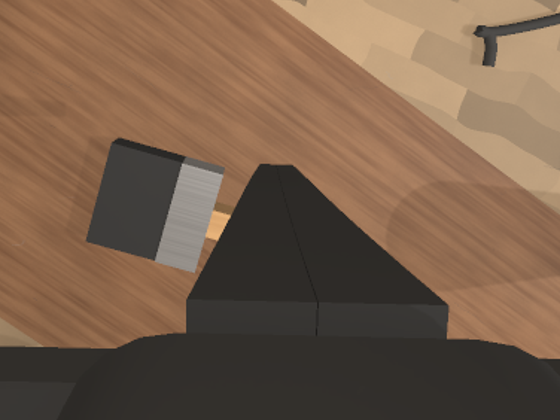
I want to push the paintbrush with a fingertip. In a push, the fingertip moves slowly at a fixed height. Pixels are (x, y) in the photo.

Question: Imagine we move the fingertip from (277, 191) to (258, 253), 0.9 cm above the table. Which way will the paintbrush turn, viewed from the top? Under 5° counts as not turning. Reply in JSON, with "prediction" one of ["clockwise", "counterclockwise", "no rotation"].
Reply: {"prediction": "clockwise"}

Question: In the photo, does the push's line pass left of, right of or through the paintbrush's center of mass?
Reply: Right of it

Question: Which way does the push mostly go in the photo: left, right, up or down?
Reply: down
